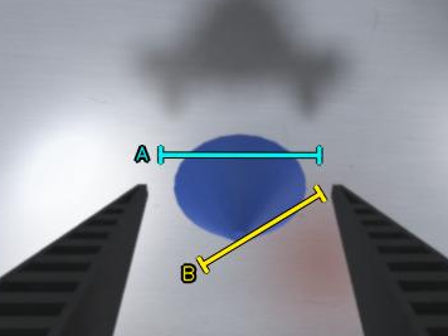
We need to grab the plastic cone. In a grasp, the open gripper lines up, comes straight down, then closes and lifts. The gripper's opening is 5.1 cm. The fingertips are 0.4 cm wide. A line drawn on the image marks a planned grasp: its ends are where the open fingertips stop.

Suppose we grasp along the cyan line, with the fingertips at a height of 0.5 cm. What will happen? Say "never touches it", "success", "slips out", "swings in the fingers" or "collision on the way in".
slips out
